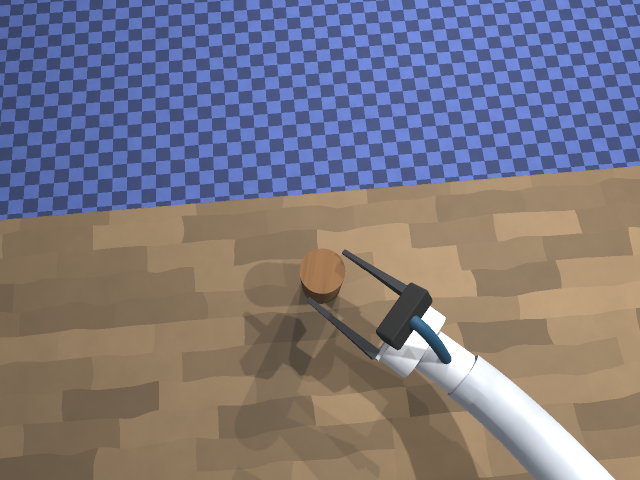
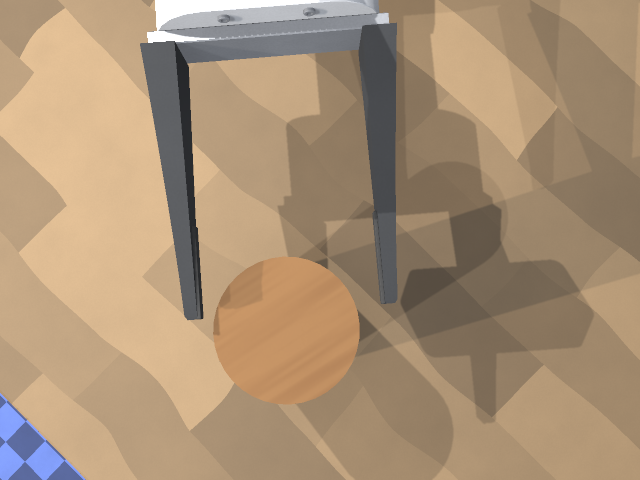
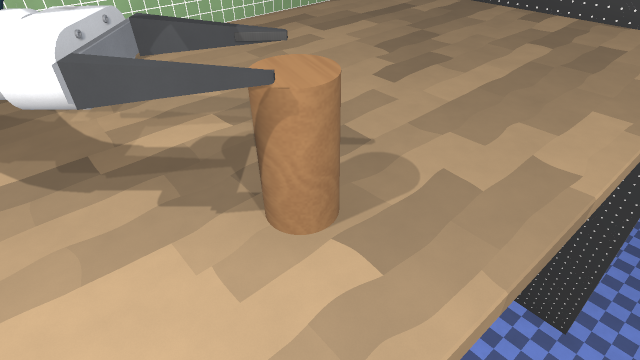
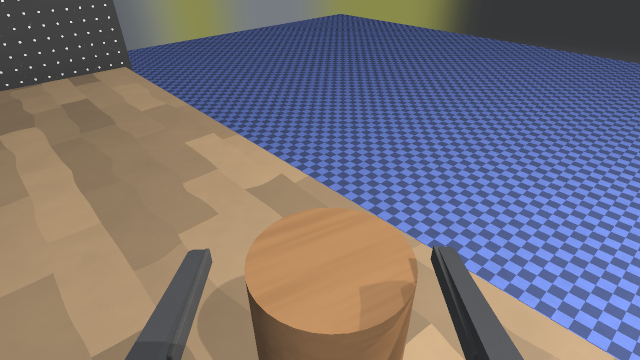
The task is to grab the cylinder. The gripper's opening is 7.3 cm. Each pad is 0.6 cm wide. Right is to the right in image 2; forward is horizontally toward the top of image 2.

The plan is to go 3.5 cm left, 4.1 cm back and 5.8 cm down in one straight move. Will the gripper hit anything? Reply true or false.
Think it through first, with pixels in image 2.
Path of the gripper's tip: (291, 311) to (225, 392)
Height above the table: 12.9 cm to 7.1 cm
After 1.9 cm, a finger hits the cylinder at (358, 325).
Answer: true
